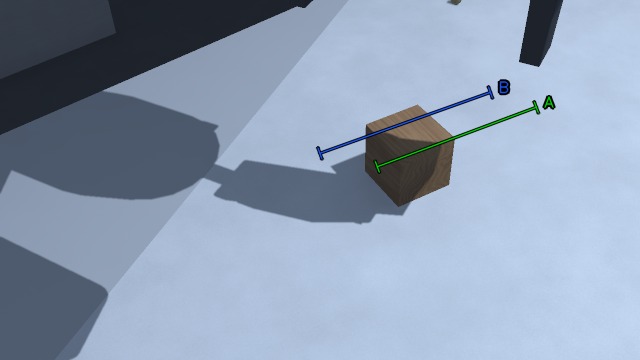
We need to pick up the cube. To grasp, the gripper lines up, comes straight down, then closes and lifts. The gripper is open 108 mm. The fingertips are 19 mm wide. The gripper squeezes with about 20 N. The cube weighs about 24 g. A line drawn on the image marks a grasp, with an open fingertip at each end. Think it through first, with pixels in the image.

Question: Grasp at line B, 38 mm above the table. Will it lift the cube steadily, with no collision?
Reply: Open fingertips: (319, 153) and (490, 92)
Way in: clear.
Between the pads: nothing. They close 3 mm short of it.
Answer: No.
